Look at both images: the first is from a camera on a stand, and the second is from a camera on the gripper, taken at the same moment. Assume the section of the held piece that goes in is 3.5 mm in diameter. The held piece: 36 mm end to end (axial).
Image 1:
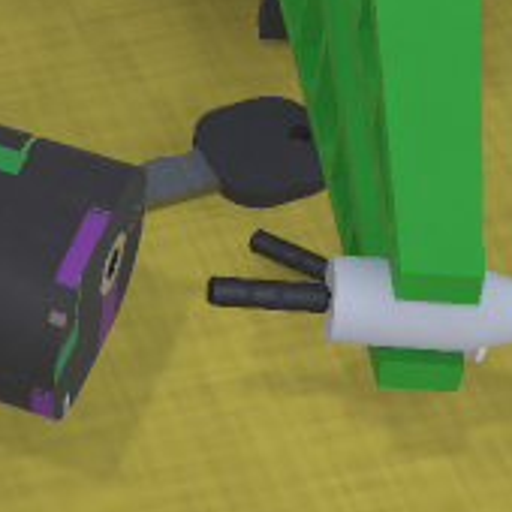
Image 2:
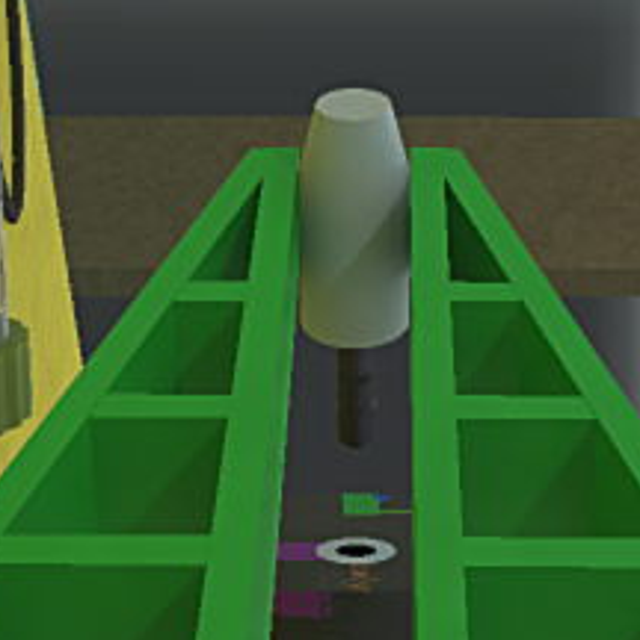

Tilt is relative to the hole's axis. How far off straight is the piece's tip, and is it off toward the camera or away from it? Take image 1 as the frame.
14°, toward the camera

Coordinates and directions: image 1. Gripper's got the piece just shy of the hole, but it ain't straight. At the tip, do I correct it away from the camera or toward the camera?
Away

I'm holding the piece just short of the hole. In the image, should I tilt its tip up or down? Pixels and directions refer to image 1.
Up
